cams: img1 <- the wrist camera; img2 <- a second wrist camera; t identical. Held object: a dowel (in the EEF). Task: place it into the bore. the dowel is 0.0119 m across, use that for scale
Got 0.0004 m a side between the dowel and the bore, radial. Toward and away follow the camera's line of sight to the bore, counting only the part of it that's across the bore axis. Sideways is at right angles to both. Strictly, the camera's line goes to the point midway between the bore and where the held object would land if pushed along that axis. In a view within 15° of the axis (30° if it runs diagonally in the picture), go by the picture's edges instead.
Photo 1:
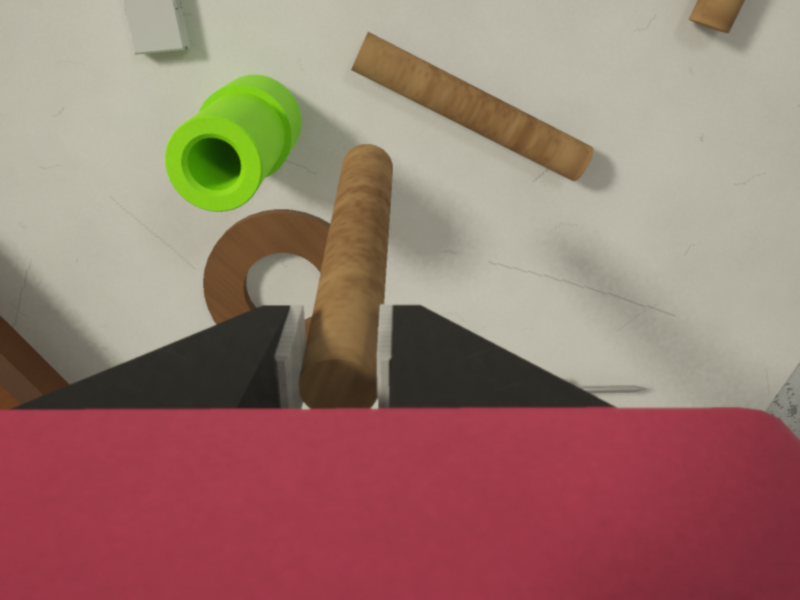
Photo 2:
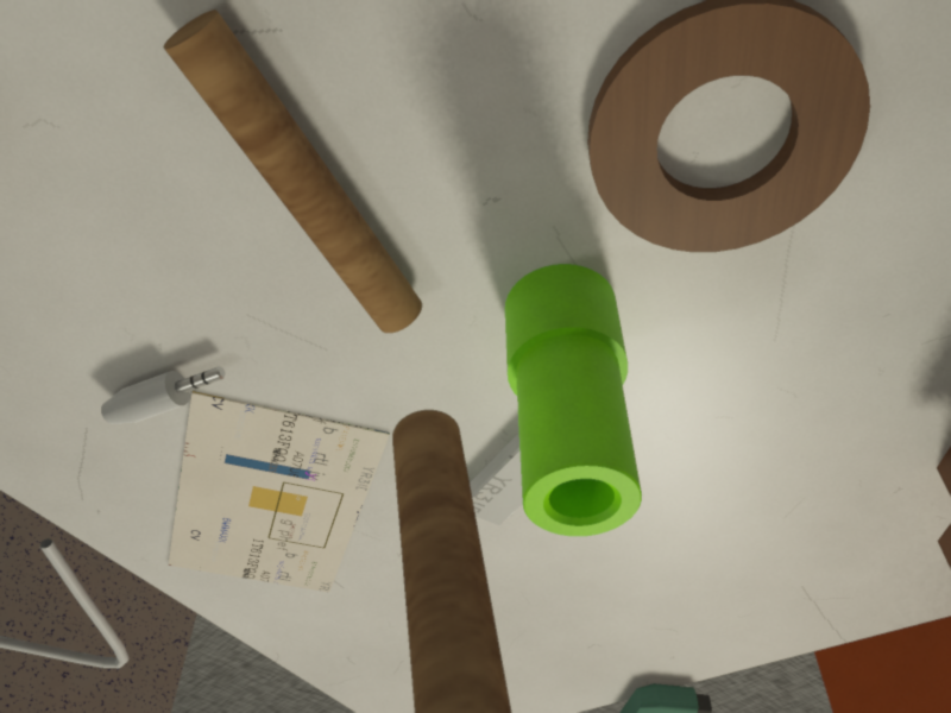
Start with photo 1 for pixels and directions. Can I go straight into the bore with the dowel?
Not yet. Tilt the dowel's back end 5° left and 10° to the near side, pivoting on its tip. Shift the dowel 31.0 mm left and 19.6 mm to the far side. Then push it straight in.
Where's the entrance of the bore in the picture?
(213, 165)
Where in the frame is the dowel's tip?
(367, 167)
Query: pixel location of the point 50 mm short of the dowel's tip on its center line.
(351, 289)
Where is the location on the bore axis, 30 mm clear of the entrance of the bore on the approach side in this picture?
(177, 202)
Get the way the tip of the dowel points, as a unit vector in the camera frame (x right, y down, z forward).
[0.02, -0.58, 0.81]
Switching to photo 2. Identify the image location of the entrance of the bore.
(582, 503)
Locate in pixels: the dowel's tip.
(426, 436)
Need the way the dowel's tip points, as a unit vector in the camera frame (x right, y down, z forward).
[-0.13, -0.57, 0.81]
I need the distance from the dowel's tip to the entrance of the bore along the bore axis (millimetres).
2.5 mm
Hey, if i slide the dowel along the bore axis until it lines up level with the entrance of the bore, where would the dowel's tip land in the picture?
(426, 425)
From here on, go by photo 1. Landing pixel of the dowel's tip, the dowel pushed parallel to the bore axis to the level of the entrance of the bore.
(368, 165)
